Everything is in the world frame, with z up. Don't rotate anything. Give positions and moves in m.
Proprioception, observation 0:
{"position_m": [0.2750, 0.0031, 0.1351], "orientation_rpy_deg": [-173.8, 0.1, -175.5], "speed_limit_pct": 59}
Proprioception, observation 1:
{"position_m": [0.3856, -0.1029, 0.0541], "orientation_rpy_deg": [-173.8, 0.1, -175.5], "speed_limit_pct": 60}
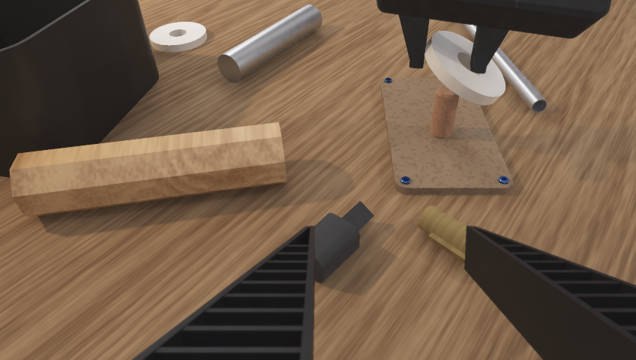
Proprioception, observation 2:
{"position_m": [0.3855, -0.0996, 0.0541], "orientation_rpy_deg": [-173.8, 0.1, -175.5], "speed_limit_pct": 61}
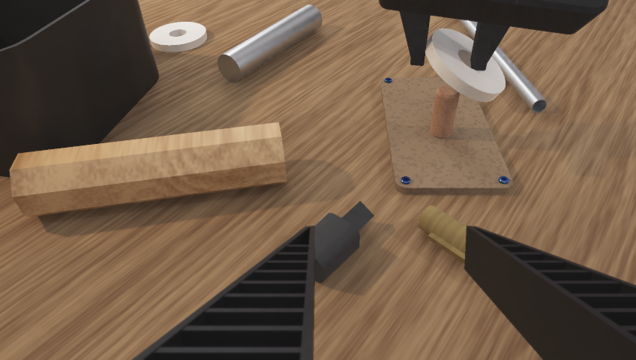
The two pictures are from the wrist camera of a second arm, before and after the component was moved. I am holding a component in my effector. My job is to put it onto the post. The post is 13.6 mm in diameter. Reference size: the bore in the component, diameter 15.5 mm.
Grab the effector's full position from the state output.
[0.3855, -0.0996, 0.0541]
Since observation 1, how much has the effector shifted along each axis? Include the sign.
[-0.0001, 0.0033, 0.0000]
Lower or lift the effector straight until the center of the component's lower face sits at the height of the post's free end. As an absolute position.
[0.3855, -0.0996, 0.0385]
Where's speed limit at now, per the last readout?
61%
